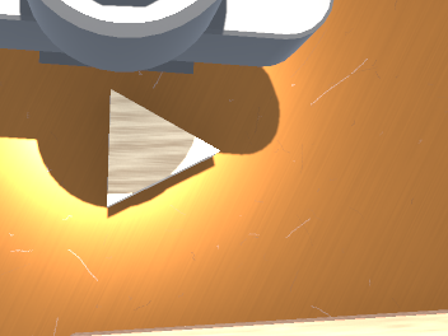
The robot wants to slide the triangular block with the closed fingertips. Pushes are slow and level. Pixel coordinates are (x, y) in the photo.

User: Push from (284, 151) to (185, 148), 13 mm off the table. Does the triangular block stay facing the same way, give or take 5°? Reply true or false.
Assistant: true
